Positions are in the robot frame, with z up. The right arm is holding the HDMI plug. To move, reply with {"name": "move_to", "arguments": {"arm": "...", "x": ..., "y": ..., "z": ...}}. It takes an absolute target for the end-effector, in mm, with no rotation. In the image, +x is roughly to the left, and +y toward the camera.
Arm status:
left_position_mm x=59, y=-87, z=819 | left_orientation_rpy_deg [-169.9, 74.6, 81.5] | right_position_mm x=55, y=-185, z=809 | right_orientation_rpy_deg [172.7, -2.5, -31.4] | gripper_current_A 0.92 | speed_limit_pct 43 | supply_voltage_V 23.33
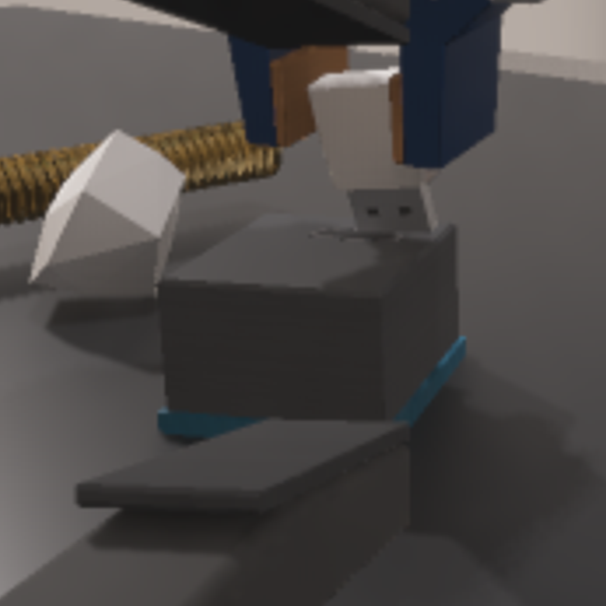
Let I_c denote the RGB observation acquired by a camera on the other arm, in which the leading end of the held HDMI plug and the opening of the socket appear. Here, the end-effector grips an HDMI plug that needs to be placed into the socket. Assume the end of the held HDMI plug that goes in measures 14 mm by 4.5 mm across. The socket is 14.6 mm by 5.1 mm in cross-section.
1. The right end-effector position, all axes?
x=55, y=-185, z=809
